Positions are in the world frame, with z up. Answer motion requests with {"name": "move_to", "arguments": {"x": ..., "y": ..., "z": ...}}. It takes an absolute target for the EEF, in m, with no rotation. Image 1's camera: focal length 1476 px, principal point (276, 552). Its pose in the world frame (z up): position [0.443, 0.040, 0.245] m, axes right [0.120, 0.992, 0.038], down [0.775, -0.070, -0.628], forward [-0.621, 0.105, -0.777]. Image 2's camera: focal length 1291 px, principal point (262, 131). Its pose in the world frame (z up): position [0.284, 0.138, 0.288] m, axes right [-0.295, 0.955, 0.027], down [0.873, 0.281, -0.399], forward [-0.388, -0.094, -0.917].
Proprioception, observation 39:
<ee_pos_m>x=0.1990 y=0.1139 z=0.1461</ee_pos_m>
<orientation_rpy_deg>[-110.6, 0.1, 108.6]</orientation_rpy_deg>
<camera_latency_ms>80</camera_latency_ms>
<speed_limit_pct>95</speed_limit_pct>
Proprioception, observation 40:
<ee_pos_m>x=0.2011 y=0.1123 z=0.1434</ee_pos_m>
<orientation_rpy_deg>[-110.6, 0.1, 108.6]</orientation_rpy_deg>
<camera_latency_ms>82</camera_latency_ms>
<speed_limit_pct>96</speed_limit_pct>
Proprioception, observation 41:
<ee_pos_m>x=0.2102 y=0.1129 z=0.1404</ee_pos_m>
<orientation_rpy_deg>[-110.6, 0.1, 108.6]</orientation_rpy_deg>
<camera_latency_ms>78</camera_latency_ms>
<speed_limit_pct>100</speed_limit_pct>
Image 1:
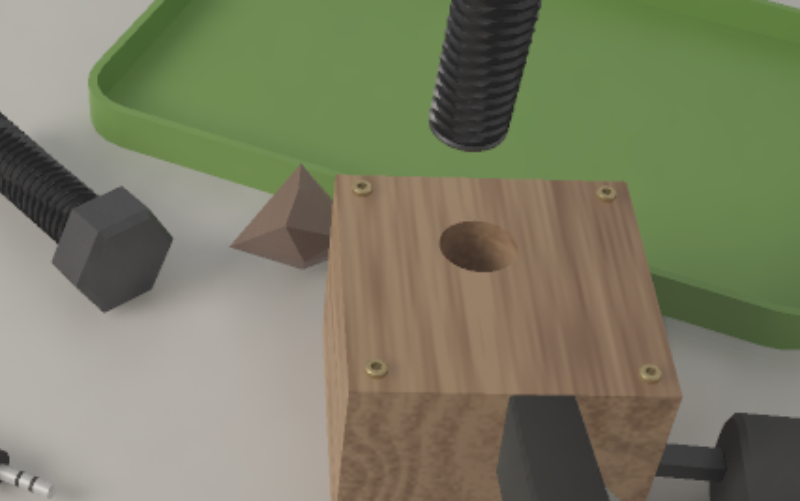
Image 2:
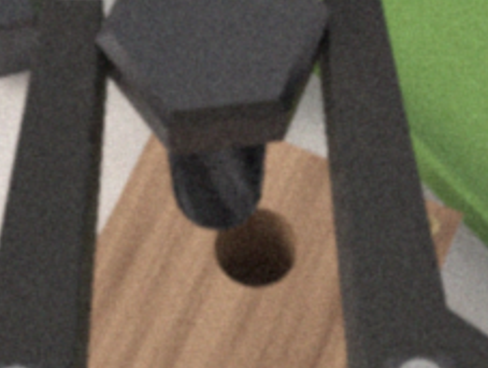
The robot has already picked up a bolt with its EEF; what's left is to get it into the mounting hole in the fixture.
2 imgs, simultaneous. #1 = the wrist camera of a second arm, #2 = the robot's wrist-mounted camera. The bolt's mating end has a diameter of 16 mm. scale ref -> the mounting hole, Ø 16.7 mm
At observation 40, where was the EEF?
x=0.2011 y=0.1123 z=0.1434
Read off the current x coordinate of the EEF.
0.2102 m
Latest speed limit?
100%
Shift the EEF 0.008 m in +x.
{"name": "move_to", "arguments": {"x": 0.2182, "y": 0.1129, "z": 0.1404}}
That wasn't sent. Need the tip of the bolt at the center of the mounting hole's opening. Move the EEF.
{"name": "move_to", "arguments": {"x": 0.2083, "y": 0.1201, "z": 0.1093}}
